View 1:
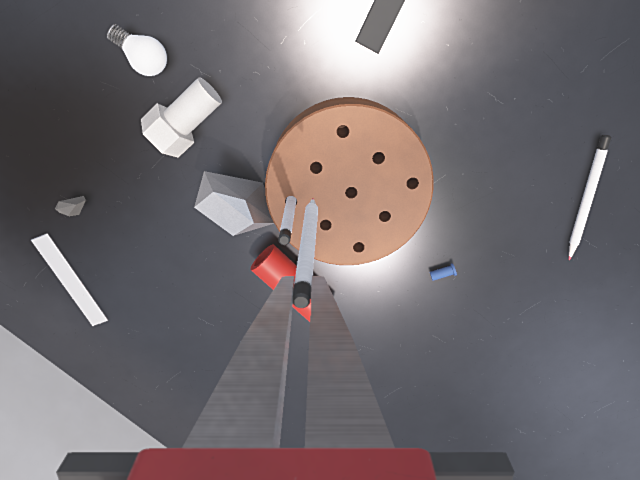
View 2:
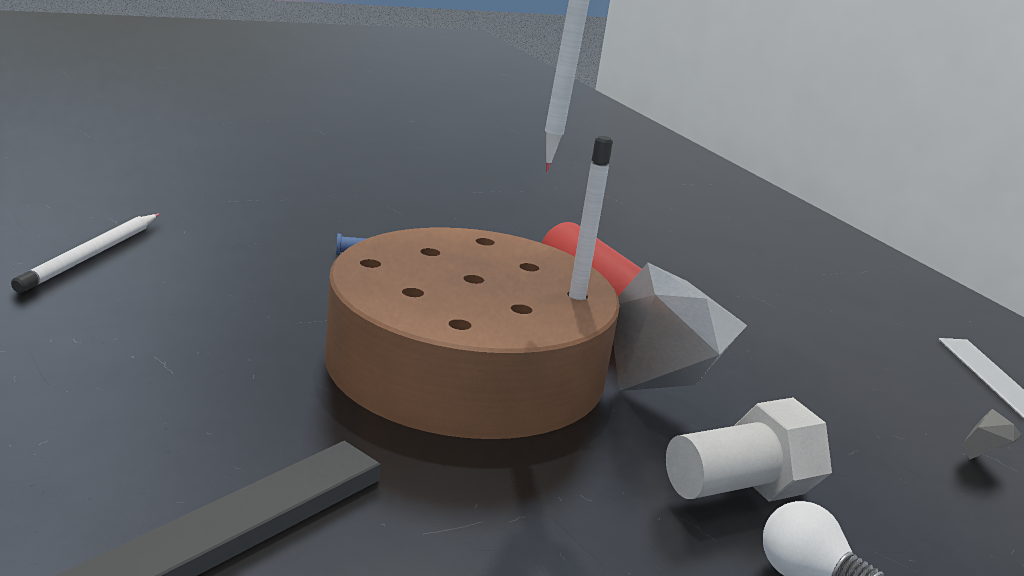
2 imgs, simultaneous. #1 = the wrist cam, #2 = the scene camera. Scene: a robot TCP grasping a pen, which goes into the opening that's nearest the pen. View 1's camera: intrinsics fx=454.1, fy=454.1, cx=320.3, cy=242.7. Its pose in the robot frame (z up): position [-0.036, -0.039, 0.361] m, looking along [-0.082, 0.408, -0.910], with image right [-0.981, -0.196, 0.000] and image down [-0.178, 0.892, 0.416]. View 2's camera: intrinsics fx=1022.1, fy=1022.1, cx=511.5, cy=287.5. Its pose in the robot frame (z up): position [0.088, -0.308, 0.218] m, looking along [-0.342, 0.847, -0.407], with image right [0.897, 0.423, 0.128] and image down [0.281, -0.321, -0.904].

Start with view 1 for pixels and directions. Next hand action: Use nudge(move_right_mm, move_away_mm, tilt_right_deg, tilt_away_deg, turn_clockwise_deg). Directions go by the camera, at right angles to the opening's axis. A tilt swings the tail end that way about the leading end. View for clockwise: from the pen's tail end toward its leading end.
nudge(1.2, -3.2, 1, -3, 0)
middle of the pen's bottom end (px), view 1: (313, 198)
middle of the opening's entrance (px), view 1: (316, 167)
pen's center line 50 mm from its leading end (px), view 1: (308, 235)
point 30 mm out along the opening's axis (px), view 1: (315, 179)
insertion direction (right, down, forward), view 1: [0.00, -0.42, 0.91]
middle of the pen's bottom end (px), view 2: (546, 172)
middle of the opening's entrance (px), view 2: (521, 309)
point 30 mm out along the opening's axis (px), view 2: (531, 241)
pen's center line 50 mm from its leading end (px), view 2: (571, 43)
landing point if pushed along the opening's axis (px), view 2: (526, 306)
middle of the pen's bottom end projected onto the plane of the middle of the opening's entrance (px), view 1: (314, 172)
